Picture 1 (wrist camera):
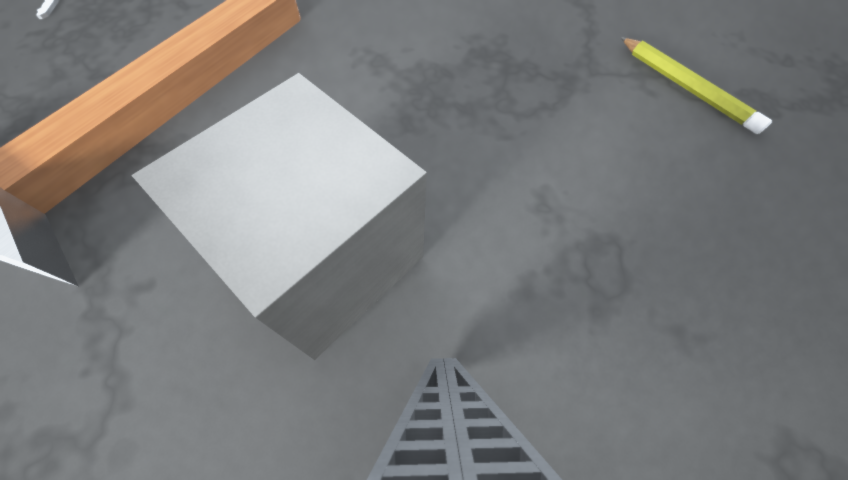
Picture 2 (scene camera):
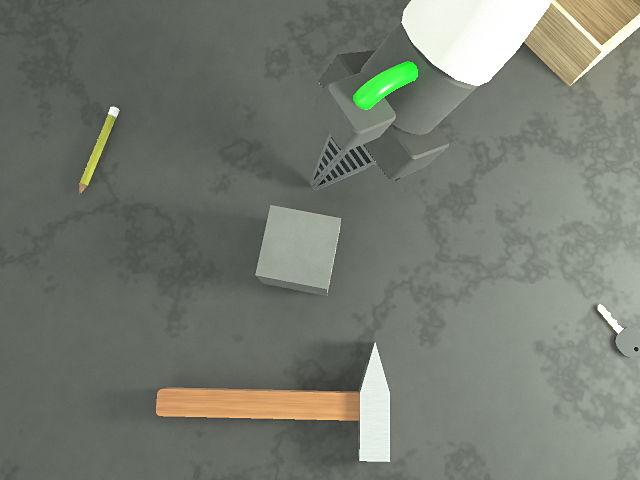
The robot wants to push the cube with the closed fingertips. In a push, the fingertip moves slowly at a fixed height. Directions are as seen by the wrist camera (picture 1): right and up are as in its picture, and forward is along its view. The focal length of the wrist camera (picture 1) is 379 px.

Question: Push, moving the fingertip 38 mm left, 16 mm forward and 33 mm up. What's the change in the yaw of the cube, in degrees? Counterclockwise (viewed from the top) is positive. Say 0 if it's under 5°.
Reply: 0
